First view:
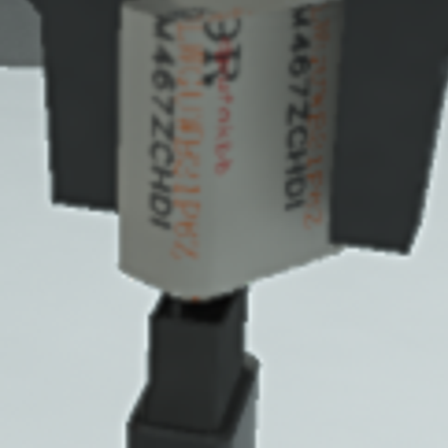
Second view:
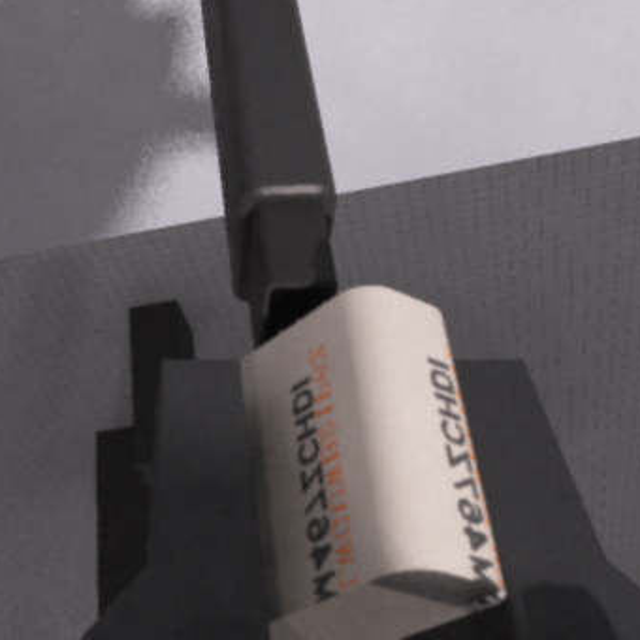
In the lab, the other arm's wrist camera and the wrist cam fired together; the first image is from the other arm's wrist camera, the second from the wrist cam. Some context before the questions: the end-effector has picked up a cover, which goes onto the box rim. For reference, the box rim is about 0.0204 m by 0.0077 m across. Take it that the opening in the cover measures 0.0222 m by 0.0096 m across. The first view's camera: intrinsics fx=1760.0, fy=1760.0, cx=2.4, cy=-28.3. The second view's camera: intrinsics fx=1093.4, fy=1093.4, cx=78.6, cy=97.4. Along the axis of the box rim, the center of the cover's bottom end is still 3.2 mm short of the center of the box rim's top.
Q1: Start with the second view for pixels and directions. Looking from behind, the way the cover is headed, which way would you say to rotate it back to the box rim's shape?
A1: Counterclockwise.
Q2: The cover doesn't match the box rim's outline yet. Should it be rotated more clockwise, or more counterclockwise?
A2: It should be rotated more counterclockwise.
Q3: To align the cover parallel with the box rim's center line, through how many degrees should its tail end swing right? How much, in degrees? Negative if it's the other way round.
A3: 1.5
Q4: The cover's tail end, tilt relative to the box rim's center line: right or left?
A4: left
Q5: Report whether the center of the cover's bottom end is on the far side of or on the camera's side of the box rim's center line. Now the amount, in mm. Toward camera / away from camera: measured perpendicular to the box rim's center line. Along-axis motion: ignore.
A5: 1 mm to the camera's side
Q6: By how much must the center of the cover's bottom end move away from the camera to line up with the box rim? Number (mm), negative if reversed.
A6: 1
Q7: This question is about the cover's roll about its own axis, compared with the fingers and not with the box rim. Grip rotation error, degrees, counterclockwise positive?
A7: -31.3°
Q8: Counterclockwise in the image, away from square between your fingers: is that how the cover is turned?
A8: No
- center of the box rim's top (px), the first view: x=201, y=289
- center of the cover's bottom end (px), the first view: x=233, y=258
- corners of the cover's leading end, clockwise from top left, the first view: x=102, y=268, x=271, y=217, x=361, y=248, x=190, y=305
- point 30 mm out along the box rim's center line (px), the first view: x=216, y=12
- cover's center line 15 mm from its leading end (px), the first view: x=237, y=121
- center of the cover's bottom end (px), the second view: x=327, y=347
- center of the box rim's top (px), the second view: x=295, y=331
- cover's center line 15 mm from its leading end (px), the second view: x=346, y=480
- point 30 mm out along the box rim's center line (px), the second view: x=338, y=609
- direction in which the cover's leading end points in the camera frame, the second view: [0.03, -0.74, 0.68]
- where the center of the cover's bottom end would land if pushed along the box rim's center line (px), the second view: x=323, y=322
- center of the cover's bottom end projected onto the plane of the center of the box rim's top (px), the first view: x=232, y=286
